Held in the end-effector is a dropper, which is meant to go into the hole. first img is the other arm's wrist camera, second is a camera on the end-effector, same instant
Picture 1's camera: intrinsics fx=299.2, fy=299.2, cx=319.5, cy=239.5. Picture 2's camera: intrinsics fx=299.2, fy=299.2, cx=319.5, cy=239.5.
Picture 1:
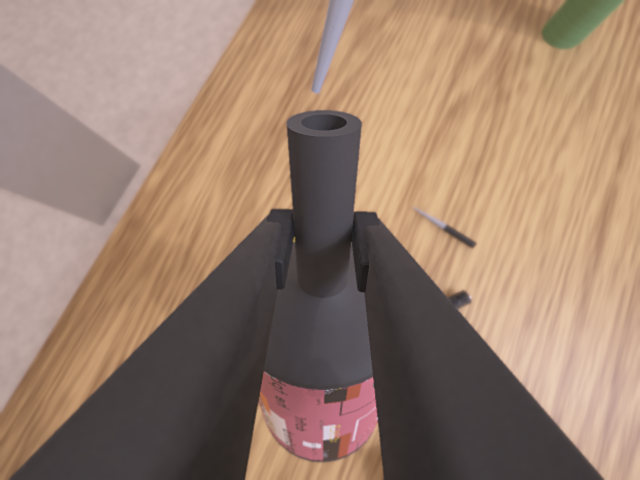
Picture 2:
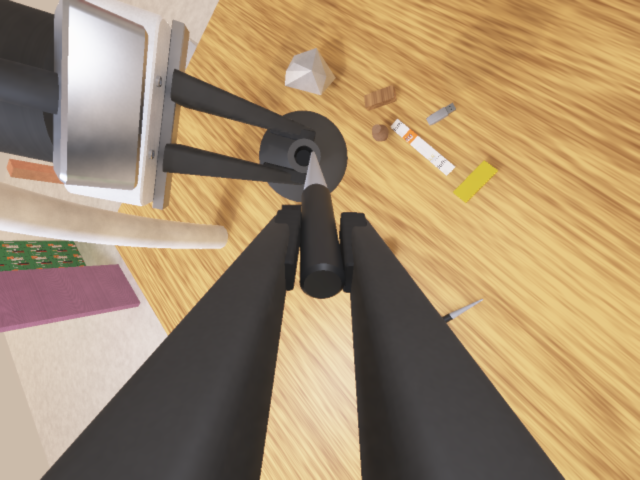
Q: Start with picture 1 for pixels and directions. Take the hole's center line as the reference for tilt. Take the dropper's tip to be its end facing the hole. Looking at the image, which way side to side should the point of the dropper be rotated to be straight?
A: Right
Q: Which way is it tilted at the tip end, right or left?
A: left
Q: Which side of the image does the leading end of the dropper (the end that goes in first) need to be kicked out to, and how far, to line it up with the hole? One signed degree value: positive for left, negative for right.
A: -18°
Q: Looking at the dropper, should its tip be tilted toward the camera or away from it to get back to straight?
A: away
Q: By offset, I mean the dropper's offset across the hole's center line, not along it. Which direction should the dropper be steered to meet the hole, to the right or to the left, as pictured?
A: It should be steered to the right.
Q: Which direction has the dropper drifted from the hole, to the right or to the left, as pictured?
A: It has drifted to the left.
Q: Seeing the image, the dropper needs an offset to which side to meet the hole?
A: The right
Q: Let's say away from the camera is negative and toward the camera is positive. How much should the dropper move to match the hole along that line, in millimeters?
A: +4 mm
